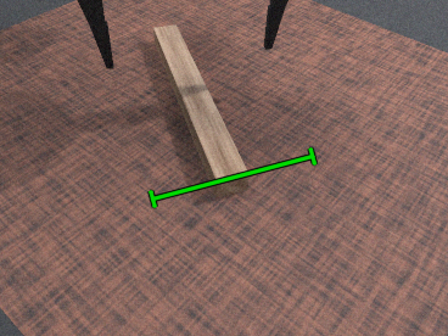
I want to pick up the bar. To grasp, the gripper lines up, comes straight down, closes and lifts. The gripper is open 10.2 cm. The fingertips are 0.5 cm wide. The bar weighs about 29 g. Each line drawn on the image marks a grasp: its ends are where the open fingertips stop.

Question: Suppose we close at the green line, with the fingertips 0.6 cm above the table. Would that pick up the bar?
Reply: Yes.
